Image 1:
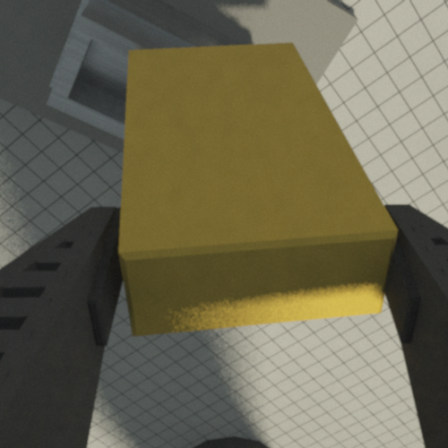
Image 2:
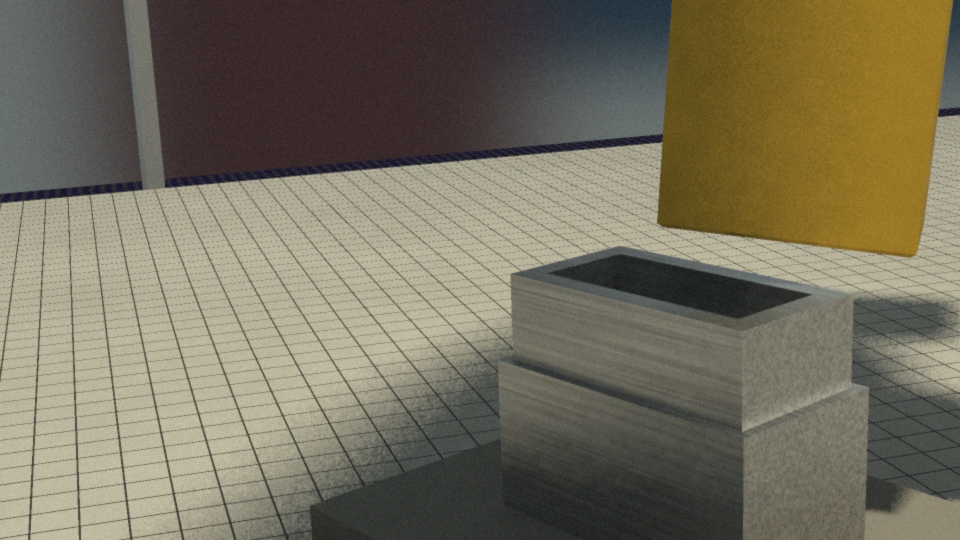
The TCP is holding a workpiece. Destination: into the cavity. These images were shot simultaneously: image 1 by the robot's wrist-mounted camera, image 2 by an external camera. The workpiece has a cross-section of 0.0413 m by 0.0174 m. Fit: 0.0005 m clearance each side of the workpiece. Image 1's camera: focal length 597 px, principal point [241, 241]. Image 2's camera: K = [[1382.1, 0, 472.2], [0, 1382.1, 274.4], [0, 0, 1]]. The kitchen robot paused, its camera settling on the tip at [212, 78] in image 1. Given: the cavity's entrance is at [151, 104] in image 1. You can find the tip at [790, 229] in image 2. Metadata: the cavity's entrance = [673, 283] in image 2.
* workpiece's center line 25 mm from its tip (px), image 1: [222, 121]
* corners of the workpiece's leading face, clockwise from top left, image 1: [132, 52], [288, 44], [286, 101], [139, 110]
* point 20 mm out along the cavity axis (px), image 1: [145, 135]
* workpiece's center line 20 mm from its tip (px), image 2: [802, 111]
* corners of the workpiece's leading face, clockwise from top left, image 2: [683, 204], [917, 231], [910, 257], [662, 227]
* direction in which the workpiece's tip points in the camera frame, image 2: [-0.02, 0.95, 0.32]
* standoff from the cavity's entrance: 7.6 mm
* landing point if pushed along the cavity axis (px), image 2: [789, 273]
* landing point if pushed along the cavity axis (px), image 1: [212, 67]

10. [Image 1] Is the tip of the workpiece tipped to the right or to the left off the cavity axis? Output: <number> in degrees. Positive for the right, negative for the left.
-5

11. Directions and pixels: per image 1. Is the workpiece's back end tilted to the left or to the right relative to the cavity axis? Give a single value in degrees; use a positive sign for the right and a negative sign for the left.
+5

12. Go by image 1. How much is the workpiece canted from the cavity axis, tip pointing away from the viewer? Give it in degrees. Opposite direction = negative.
-2

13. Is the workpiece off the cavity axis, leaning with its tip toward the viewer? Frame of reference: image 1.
yes

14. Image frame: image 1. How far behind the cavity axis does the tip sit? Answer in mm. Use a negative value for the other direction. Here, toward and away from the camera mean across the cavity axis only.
-12.6

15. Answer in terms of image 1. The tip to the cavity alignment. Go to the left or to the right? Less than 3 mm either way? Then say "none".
left

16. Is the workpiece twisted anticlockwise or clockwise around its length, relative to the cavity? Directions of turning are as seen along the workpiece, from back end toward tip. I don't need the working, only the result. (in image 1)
anticlockwise

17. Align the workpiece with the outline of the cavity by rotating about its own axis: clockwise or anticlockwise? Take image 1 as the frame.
clockwise
